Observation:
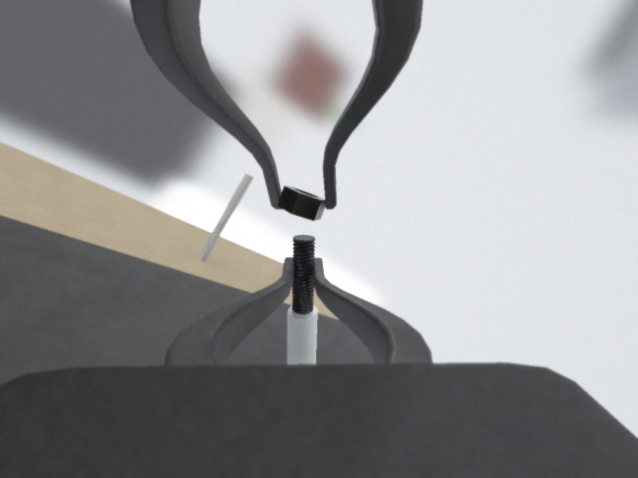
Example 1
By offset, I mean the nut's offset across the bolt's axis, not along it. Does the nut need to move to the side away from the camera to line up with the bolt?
Yes
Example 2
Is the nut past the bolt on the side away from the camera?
No
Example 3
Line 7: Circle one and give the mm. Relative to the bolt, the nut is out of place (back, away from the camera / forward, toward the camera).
Forward, toward the camera, 2.7 mm
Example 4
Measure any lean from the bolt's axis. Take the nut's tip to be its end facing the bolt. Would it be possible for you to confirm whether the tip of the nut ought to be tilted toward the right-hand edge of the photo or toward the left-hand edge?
It ought to be tilted toward the right-hand edge.
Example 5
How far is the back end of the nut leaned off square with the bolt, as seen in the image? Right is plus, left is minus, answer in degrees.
18°
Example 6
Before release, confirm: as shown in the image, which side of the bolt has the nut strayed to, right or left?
Left
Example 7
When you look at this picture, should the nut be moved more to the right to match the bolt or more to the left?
right
